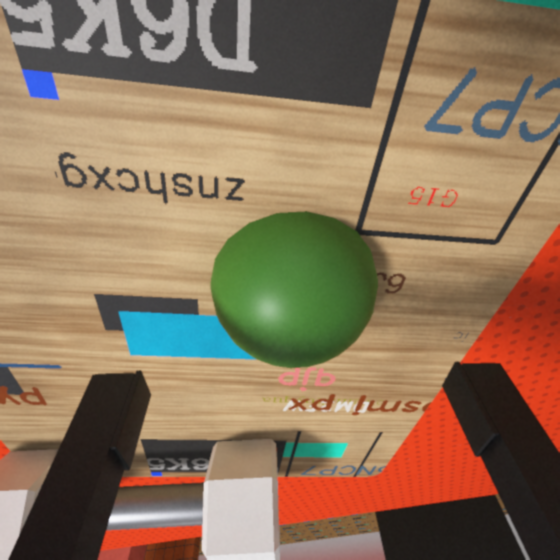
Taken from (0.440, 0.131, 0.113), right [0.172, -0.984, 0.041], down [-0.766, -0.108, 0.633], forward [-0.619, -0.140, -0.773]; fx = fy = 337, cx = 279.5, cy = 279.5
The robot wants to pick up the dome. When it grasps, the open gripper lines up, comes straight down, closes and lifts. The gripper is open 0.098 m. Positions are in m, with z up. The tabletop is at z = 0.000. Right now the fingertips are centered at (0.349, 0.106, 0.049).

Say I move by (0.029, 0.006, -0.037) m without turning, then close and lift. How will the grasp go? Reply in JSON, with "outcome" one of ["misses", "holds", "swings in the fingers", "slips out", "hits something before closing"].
{"outcome": "slips out"}

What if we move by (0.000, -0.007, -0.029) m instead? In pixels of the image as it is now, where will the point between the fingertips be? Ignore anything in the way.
(310, 315)

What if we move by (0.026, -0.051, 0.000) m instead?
(482, 338)

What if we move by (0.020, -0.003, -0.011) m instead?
(318, 312)
